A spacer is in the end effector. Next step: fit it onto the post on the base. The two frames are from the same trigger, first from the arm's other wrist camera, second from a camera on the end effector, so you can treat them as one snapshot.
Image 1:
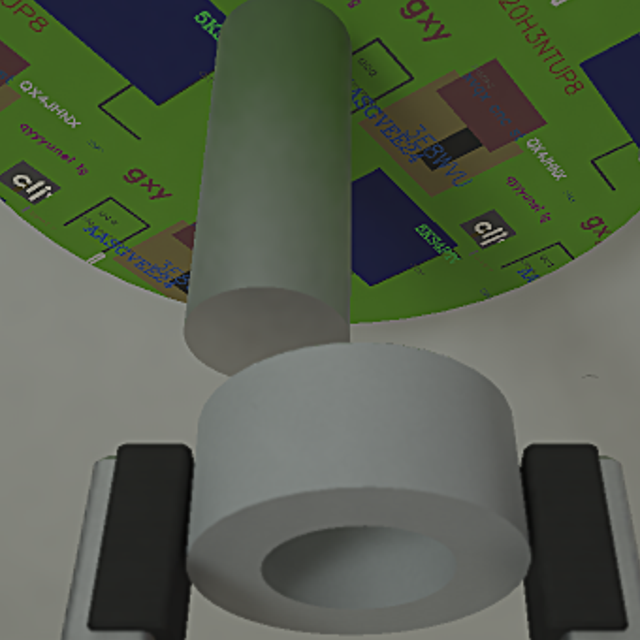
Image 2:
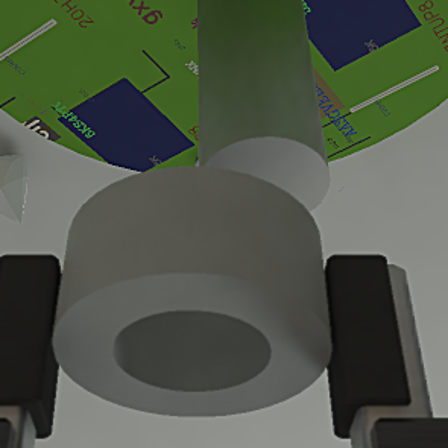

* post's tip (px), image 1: (267, 338)
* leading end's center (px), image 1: (355, 434)
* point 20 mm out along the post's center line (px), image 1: (259, 461)
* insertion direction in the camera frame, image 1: [0.00, -0.82, 0.58]
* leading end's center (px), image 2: (194, 250)
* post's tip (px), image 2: (264, 184)
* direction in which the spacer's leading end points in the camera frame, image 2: [0.02, -0.74, 0.67]
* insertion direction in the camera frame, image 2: [0.00, -0.72, 0.69]
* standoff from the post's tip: 16 mm
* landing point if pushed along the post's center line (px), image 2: (194, 182)
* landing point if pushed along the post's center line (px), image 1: (355, 340)
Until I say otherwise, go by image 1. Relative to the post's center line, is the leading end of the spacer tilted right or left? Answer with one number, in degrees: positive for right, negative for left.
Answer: -1.1
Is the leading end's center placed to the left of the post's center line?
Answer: no
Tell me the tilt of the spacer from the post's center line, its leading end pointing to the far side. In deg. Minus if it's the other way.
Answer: 1.8
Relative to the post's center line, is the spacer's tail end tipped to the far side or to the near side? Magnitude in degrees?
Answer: near side, 1.8°
